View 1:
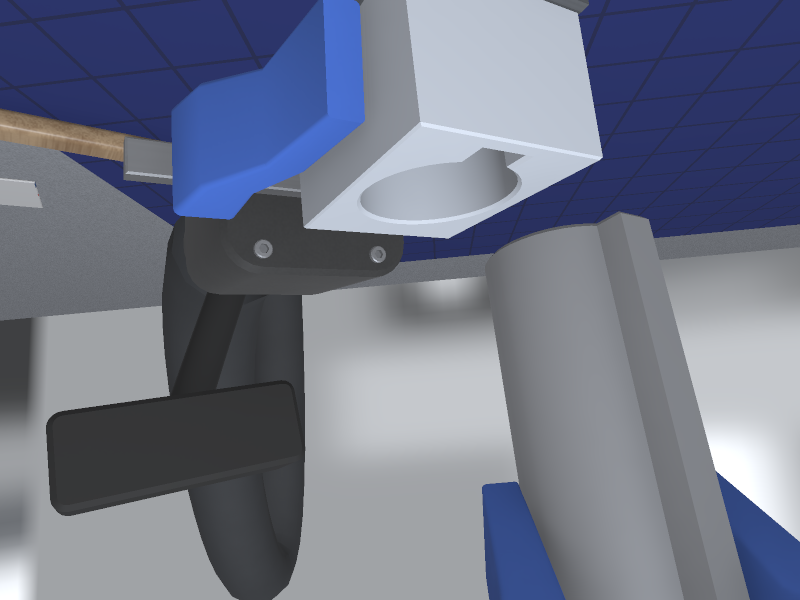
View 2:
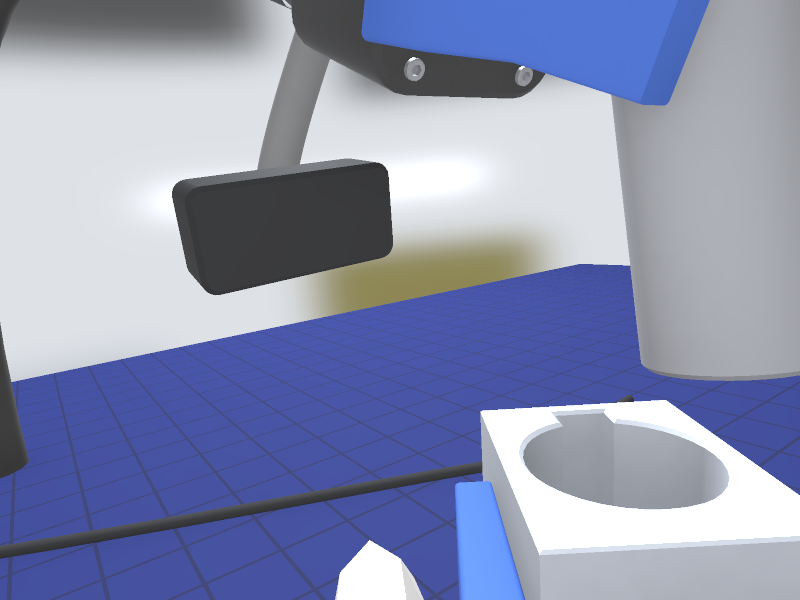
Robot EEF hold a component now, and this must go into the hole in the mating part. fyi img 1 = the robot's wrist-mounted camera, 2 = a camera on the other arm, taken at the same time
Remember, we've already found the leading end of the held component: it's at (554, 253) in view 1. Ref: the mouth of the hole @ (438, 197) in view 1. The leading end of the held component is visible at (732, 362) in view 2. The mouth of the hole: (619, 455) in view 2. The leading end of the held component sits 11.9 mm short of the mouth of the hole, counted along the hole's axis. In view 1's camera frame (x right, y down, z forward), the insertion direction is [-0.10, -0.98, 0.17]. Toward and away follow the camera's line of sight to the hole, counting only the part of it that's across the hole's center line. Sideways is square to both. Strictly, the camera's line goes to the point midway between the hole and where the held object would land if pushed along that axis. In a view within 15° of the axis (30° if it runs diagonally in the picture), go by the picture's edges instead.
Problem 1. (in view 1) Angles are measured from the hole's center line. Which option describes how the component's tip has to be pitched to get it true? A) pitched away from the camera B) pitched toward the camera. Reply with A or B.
B

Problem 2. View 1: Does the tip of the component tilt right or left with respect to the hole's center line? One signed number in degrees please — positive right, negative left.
-1.7

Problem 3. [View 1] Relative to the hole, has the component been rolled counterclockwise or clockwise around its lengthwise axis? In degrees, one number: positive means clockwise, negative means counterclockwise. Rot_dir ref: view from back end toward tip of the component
0.5

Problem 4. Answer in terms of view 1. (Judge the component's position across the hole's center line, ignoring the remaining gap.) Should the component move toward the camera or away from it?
toward

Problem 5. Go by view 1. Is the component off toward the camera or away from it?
away

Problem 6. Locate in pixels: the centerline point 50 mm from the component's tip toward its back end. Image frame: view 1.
(611, 530)

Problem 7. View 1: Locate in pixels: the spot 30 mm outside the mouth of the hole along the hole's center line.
(457, 356)

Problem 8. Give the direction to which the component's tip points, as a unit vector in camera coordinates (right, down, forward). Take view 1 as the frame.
[-0.10, -0.95, 0.30]

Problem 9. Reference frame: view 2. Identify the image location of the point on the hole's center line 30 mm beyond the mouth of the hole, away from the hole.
(621, 266)

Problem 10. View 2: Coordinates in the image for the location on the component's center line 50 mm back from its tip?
(700, 55)

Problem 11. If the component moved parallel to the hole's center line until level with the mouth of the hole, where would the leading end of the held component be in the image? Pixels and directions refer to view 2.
(729, 430)

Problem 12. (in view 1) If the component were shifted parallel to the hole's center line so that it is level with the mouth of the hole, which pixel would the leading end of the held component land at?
(545, 195)
